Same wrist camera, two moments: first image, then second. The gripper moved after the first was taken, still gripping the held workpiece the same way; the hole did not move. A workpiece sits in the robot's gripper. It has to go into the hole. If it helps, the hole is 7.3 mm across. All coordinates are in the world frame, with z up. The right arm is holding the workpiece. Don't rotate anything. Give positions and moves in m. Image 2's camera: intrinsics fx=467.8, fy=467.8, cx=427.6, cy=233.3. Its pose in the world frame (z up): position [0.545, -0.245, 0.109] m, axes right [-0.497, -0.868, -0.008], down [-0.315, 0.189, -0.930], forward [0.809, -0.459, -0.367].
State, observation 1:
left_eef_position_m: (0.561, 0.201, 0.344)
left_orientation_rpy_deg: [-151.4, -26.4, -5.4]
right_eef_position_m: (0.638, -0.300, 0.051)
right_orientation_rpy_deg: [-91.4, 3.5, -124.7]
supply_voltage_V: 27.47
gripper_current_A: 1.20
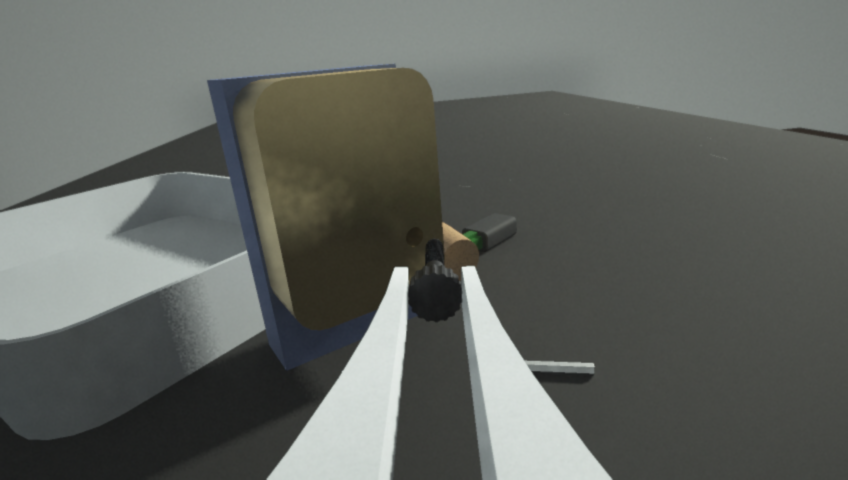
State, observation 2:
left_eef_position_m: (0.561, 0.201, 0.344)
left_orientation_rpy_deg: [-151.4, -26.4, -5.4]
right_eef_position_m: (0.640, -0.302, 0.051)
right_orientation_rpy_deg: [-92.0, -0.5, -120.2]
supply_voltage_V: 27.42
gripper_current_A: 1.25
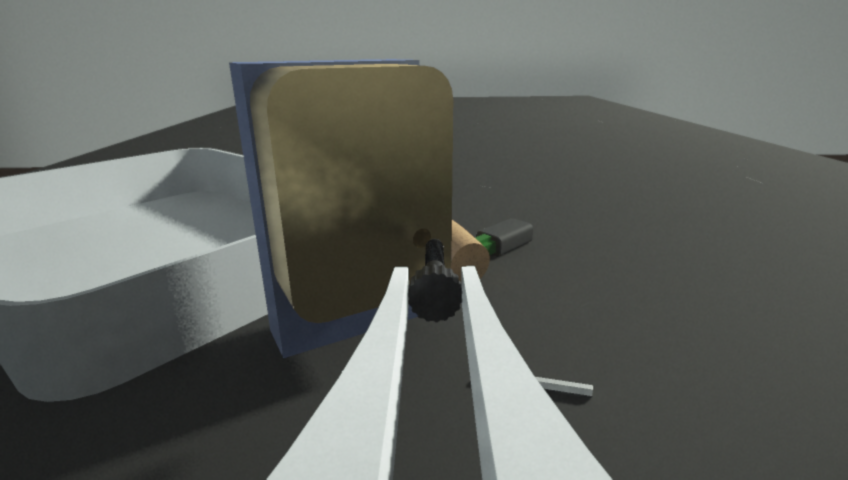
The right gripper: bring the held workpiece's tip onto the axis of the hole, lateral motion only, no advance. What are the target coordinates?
(0.640, -0.302, 0.051)
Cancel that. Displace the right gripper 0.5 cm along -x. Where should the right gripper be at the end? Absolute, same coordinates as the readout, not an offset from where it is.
(0.635, -0.302, 0.051)
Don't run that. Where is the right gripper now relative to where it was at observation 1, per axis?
(0.002, -0.002, 0.000)
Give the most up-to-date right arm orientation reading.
[-92.0, -0.5, -120.2]
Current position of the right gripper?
(0.640, -0.302, 0.051)
